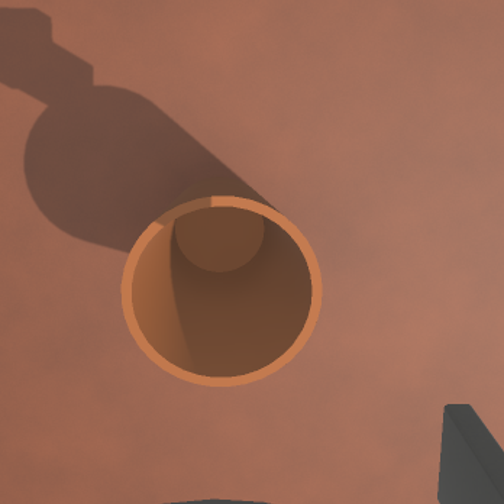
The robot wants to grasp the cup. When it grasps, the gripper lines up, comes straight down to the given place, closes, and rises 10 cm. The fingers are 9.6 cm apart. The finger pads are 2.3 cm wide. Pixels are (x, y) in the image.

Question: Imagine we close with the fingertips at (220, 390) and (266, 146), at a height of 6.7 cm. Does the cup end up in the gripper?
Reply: Yes.
